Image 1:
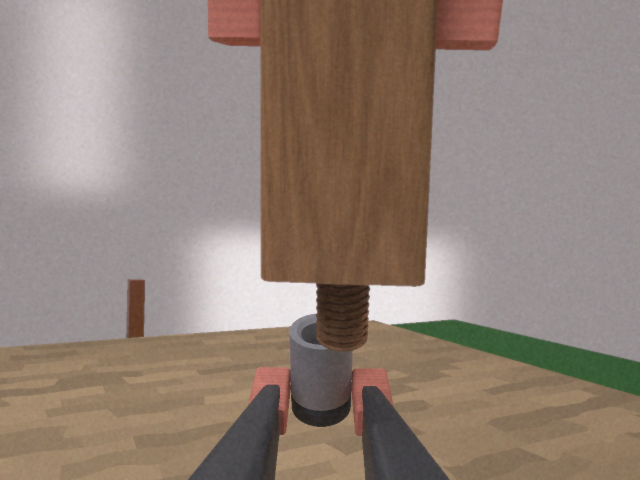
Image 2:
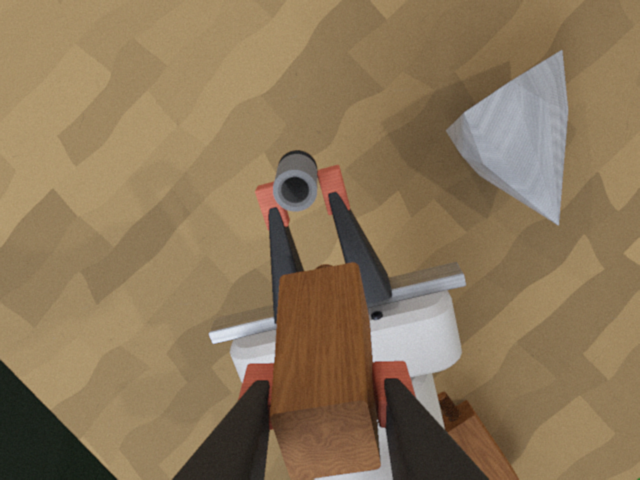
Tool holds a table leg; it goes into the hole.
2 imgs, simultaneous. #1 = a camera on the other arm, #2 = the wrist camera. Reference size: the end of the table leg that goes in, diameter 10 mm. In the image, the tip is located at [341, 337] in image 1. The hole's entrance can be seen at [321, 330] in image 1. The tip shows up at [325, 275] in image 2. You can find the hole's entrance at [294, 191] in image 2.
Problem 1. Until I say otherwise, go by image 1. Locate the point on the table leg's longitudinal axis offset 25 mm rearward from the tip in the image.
[344, 212]
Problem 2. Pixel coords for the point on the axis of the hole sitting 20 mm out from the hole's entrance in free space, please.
[321, 258]
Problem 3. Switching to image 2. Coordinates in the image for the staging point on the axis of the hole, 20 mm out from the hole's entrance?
[292, 213]
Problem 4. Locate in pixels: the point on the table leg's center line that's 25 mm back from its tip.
[326, 315]
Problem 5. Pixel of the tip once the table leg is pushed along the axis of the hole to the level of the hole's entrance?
[325, 253]
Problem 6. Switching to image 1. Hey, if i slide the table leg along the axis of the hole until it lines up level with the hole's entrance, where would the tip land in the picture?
[340, 407]
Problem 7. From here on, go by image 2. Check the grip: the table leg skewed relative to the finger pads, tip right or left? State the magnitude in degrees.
0 degrees
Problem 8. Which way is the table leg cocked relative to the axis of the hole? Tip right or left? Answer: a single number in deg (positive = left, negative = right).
0
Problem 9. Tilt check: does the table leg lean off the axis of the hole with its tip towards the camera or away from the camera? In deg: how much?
1 degree away
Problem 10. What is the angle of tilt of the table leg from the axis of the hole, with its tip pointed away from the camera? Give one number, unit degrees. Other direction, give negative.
+1
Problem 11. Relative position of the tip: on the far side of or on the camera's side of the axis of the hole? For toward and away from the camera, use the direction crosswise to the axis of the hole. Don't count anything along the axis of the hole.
Far side
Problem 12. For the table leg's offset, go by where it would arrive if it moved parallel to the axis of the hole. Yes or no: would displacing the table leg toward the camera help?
Yes
